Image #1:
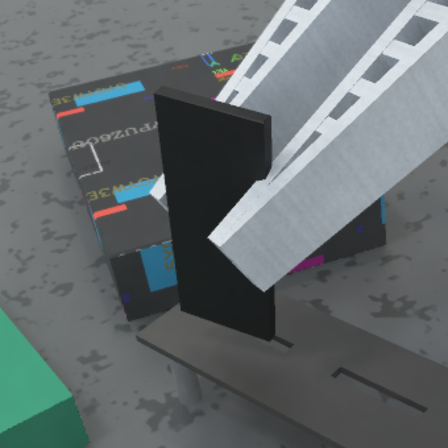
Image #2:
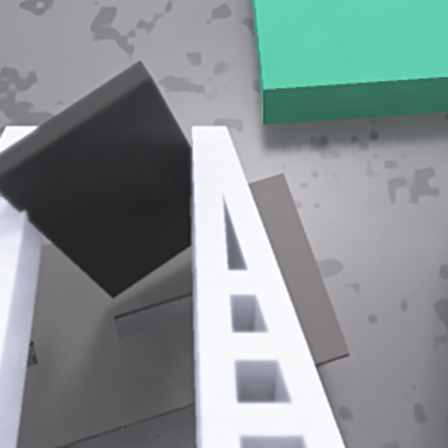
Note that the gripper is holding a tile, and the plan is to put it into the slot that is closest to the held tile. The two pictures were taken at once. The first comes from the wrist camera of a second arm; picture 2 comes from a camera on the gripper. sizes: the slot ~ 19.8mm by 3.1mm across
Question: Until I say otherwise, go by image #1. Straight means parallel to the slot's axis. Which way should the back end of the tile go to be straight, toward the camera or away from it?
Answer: Away from the camera, by 7°.
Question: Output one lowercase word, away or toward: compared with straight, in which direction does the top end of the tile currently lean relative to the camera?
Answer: toward
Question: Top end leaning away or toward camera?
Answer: toward
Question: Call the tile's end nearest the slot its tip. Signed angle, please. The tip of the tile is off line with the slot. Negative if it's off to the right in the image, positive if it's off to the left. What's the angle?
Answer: 5°
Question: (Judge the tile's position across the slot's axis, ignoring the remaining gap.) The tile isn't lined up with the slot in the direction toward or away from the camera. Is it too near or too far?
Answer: Too near
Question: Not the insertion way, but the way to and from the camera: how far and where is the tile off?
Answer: 4 mm too close to the camera
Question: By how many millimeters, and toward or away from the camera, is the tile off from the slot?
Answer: 4 mm toward the camera.
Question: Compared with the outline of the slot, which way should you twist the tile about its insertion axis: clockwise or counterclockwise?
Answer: Twist it clockwise.
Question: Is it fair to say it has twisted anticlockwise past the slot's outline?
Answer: Yes
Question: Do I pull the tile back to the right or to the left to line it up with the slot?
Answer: right
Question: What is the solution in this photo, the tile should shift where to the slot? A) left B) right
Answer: B
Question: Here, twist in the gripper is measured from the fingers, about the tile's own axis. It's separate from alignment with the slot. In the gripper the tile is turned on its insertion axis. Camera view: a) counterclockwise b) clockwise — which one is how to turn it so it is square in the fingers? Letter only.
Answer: b
